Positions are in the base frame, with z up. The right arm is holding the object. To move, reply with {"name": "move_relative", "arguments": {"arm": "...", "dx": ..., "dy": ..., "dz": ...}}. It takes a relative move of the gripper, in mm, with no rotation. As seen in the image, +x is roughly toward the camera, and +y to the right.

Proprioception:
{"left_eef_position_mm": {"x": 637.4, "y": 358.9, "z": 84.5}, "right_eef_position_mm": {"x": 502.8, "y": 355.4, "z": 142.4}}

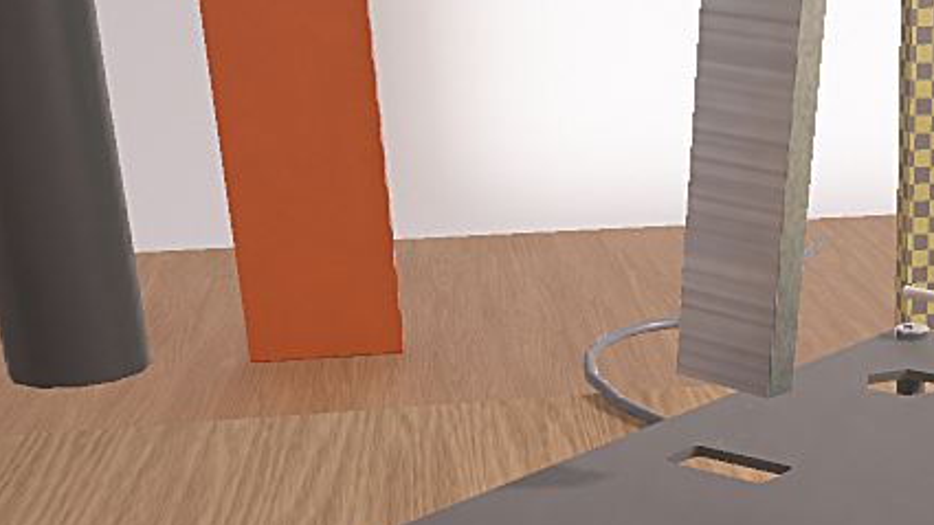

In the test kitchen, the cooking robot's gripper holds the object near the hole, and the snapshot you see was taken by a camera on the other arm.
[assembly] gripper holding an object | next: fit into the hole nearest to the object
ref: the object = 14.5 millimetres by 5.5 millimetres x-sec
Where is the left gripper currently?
{"x": 637.4, "y": 358.9, "z": 84.5}
